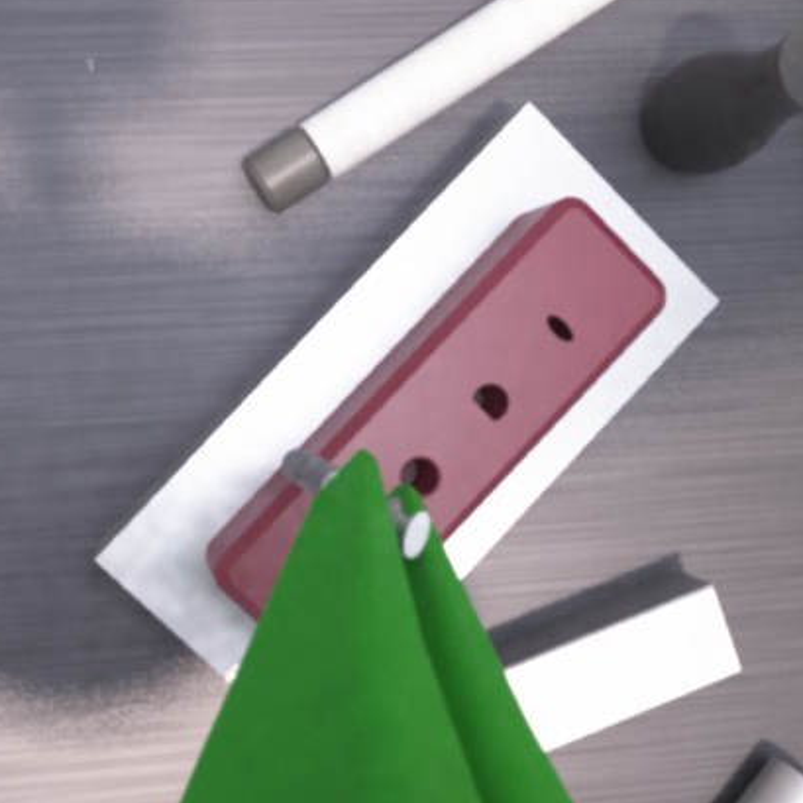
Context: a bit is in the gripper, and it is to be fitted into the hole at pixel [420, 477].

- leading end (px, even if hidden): (297, 464)
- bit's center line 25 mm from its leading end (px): (331, 484)
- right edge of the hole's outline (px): (439, 477)
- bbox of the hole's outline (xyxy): [402, 458, 438, 496]
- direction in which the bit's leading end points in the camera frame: [-0.22, -0.12, 0.97]
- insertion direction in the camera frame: [-0.16, -0.08, 0.98]
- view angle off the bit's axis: 12°
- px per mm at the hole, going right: 6.6
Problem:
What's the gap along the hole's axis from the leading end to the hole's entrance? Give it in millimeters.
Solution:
Can't tell exactly when looking along the axis: roughly 0 to 21 mm. A side view would help.
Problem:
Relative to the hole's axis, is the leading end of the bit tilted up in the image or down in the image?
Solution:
up
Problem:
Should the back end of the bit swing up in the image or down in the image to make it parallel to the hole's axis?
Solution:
up
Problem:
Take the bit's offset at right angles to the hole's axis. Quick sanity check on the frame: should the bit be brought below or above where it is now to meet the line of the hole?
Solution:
Below
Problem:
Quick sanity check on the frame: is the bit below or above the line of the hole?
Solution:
Above
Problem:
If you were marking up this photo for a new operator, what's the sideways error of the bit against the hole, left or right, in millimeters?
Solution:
Left, 18.8 mm
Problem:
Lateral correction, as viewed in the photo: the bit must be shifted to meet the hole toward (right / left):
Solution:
Right
